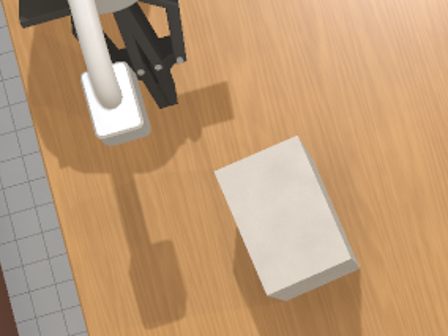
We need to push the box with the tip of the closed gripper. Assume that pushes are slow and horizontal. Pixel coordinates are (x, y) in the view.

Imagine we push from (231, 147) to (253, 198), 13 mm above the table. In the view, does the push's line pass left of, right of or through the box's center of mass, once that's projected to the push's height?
Left of it

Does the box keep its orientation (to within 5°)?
No
